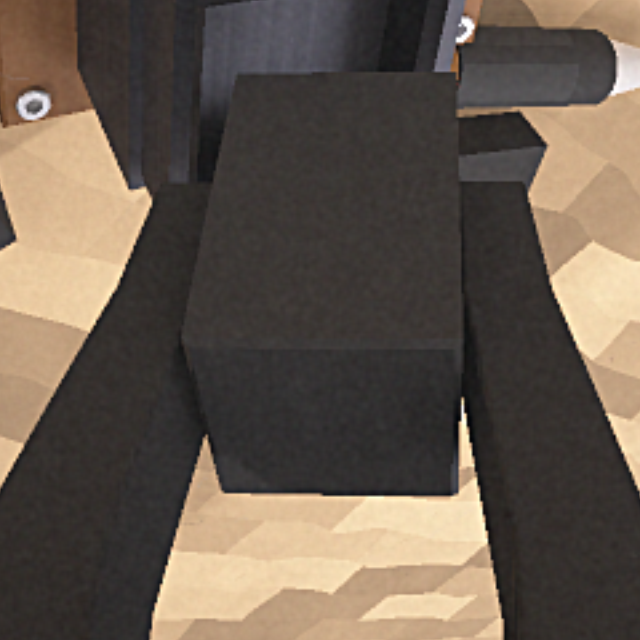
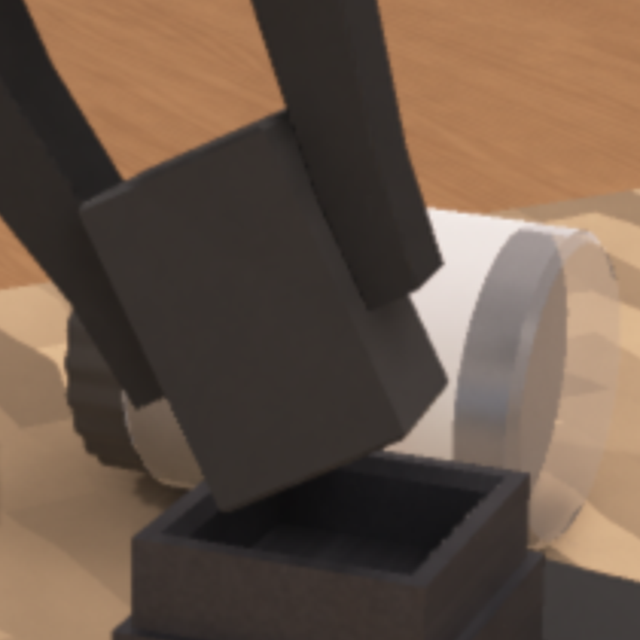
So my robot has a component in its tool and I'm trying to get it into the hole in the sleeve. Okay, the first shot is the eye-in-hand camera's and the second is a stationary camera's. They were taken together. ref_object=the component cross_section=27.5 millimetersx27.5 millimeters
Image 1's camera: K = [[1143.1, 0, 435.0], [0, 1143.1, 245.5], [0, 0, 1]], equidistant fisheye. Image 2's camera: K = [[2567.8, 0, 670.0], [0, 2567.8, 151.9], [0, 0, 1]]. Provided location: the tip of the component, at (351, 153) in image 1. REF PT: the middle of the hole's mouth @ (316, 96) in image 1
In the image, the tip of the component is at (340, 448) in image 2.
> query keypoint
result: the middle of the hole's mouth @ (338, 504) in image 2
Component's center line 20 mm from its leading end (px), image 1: (342, 260)
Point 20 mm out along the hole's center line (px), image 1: (380, 192)
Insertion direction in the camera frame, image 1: [-0.46, -0.68, 0.57]
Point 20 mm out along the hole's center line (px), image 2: (340, 367)
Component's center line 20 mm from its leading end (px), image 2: (278, 315)
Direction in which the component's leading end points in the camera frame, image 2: [0.41, 0.91, 0.10]
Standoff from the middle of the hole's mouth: 9.4 mm
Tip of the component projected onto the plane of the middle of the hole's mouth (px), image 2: (339, 512)
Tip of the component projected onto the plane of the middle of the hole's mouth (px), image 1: (323, 110)

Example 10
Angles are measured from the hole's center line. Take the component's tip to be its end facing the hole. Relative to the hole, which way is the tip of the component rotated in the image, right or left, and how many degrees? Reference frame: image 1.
Right, 23 degrees

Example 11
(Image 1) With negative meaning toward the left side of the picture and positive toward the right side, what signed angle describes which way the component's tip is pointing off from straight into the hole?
+23°

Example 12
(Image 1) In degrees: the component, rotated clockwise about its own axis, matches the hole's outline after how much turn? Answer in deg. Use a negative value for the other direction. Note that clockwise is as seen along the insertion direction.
10

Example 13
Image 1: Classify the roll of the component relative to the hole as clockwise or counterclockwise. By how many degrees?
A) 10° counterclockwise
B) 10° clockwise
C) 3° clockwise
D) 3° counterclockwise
A

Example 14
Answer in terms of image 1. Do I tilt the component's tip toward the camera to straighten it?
Yes.

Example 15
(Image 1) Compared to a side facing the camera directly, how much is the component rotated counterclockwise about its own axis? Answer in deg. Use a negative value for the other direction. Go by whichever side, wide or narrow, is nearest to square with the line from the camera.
7

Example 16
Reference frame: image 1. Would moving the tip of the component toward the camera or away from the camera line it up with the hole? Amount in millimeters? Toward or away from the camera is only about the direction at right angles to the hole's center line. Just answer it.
Toward, 3.0 mm
